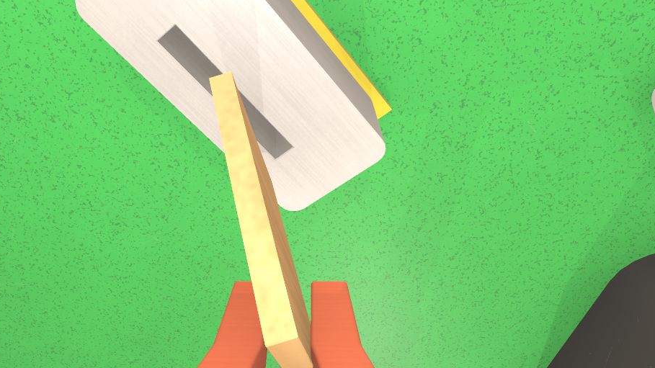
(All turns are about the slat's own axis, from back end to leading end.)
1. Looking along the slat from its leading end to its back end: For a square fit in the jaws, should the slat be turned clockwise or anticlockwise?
Anticlockwise
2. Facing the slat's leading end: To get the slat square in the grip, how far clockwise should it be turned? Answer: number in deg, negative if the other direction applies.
-7.2
